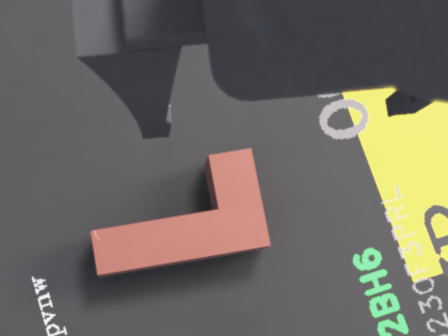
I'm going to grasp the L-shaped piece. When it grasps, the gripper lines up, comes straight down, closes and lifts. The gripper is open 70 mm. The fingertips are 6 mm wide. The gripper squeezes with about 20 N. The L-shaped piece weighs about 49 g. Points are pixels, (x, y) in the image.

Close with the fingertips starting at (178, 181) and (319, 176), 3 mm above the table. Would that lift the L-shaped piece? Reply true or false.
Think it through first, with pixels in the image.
Way in: clear.
The fingers overlap it by 22 mm from their tips.
Width at the pads: 20 mm
Once gripped, the pads press on it head-on.
Weight: about 49 g
Center of mass: (192, 226), 31 mm horizontally from the middle of where it's gripped
The pads can hold that.
Answer: true
